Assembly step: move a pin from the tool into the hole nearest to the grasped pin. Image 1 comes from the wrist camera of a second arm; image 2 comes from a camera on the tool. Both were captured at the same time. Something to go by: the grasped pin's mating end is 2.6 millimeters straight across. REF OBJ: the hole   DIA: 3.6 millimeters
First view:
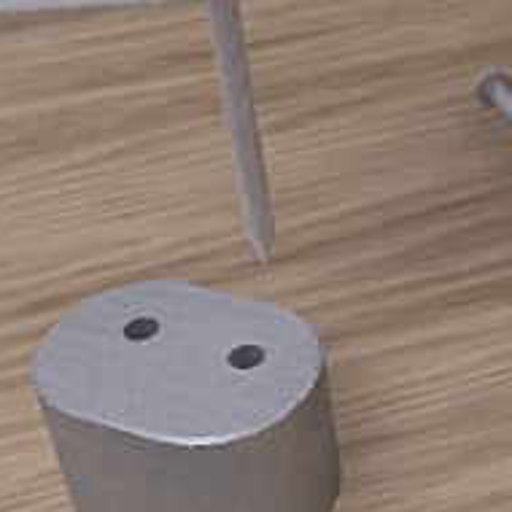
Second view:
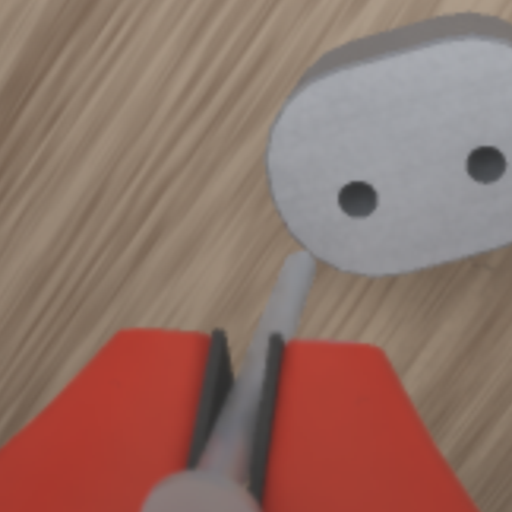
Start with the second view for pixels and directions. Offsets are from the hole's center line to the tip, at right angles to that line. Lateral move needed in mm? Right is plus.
2.8 mm
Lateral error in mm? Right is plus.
-2.8 mm
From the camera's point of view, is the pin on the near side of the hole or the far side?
The far side.
